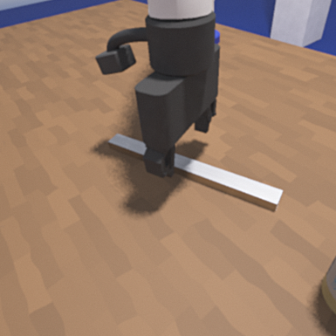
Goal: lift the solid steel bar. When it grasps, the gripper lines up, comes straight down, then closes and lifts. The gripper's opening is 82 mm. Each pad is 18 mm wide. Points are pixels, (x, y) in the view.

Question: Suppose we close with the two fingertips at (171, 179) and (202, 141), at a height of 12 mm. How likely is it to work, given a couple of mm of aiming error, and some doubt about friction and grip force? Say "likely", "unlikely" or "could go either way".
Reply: could go either way
